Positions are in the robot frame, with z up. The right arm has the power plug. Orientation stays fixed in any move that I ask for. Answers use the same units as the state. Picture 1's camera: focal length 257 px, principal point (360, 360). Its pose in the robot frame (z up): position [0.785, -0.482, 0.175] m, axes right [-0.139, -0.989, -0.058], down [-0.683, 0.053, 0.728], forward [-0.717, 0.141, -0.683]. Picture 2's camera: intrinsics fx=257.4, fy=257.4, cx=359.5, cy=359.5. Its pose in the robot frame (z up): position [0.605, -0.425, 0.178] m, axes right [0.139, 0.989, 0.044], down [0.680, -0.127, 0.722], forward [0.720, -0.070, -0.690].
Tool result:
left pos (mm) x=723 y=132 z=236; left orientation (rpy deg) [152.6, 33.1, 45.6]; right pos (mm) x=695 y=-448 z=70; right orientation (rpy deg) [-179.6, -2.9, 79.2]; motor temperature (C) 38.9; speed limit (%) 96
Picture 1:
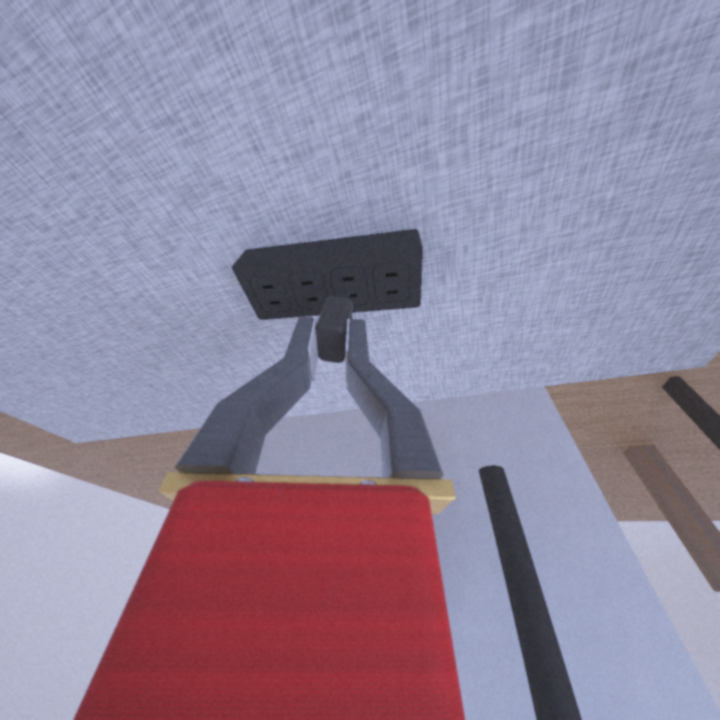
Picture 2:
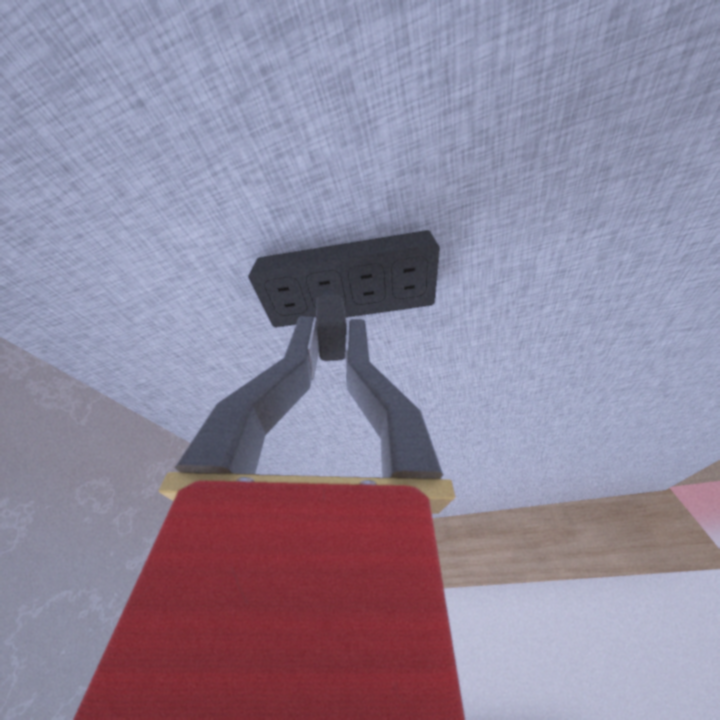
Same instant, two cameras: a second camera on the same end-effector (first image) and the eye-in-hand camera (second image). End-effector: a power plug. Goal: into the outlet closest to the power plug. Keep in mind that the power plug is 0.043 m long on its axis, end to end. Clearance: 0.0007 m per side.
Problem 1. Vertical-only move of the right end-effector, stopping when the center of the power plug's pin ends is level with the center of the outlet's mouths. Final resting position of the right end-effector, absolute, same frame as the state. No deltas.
x=695 y=-448 z=58
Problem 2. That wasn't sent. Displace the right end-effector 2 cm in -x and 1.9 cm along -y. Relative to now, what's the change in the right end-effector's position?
x=-20 y=-19 z=0
